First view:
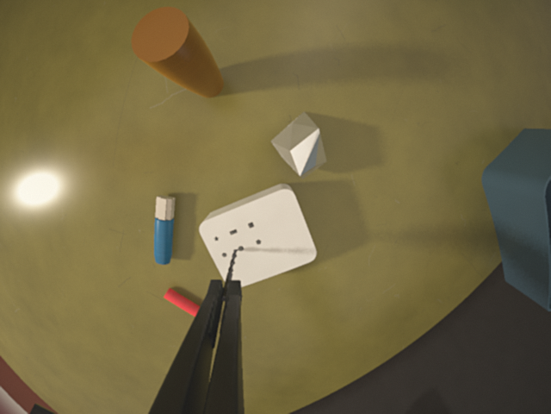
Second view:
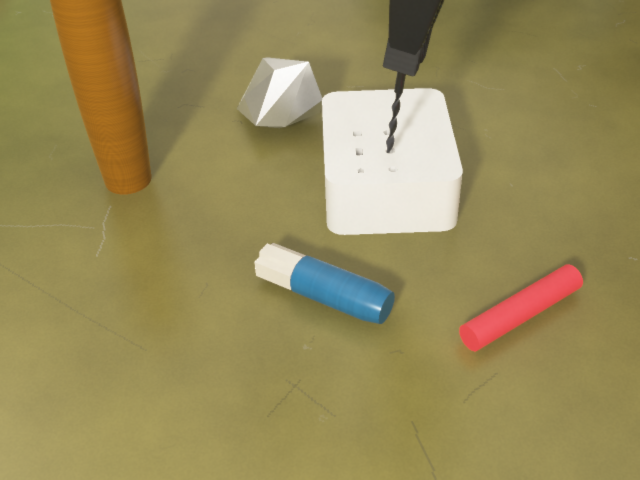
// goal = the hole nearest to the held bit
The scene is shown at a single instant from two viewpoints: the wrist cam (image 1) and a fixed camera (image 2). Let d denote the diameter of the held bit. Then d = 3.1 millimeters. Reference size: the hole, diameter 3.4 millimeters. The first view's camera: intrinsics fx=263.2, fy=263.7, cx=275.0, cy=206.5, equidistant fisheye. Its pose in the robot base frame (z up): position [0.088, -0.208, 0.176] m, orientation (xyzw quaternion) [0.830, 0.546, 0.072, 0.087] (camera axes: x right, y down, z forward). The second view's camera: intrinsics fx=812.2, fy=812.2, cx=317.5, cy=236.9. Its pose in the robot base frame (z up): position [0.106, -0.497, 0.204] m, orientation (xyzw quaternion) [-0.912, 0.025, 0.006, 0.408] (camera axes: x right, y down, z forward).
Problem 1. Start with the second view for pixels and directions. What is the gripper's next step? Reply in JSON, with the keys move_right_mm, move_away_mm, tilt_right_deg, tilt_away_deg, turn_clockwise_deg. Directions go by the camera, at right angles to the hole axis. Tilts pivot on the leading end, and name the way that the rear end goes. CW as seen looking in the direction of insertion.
{"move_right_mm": 0.6, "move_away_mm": 3.1, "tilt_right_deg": -6, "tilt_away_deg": 2, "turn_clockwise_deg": 0}
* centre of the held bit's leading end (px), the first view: [235, 250]
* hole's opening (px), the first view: [241, 248]
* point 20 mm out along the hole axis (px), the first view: [237, 262]
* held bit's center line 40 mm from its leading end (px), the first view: [226, 289]
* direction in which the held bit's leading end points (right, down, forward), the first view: [-0.01, -0.33, 0.94]
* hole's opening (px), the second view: [390, 150]
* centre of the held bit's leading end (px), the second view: [388, 150]
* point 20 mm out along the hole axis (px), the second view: [391, 105]
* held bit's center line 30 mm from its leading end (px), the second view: [399, 83]
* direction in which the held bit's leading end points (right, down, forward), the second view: [-0.07, 0.71, 0.70]
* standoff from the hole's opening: 1.9 mm
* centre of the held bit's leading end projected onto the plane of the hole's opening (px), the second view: [388, 155]
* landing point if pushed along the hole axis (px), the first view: [236, 249]
